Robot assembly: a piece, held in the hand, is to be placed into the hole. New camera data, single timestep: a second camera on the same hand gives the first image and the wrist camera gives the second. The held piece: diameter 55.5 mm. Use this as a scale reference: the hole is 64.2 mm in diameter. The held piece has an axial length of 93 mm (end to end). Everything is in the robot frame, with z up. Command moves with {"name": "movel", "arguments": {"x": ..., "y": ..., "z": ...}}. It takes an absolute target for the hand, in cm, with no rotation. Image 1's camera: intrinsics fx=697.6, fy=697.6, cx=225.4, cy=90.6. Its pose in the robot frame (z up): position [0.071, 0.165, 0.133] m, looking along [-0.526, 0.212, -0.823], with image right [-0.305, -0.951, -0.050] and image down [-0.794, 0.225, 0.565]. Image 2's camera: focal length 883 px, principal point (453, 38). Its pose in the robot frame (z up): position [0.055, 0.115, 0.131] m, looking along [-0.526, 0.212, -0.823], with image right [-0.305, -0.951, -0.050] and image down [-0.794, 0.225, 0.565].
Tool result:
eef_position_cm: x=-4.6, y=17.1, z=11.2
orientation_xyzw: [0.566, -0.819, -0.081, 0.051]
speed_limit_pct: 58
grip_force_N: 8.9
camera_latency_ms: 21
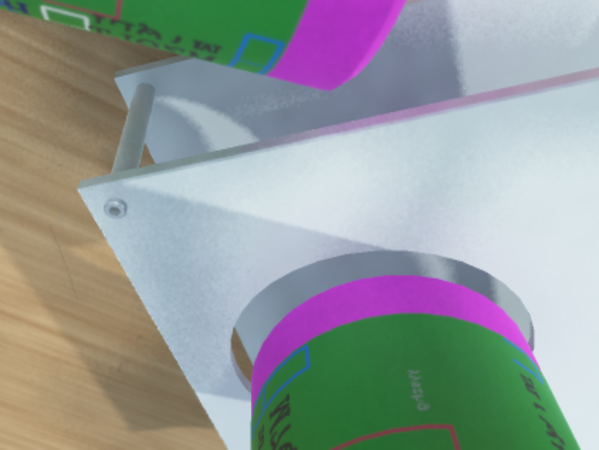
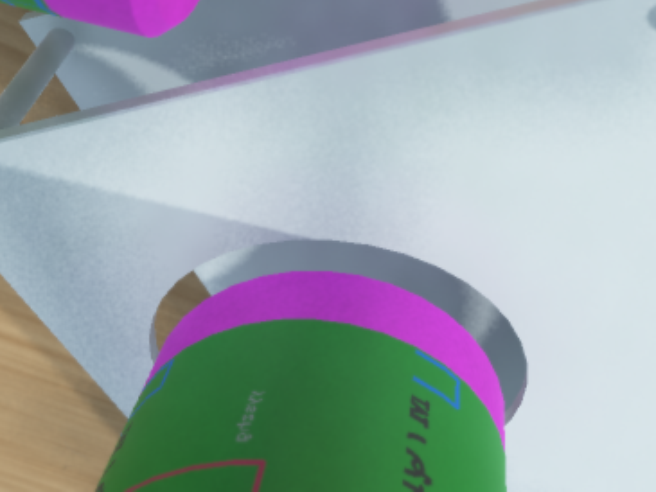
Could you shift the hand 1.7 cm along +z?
{"name": "movel", "arguments": {"x": -4.6, "y": 17.1, "z": 12.9}}
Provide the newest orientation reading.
[0.566, -0.819, -0.081, 0.051]
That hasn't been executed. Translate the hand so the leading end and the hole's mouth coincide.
{"name": "movel", "arguments": {"x": -5.0, "y": 17.3, "z": 10.3}}
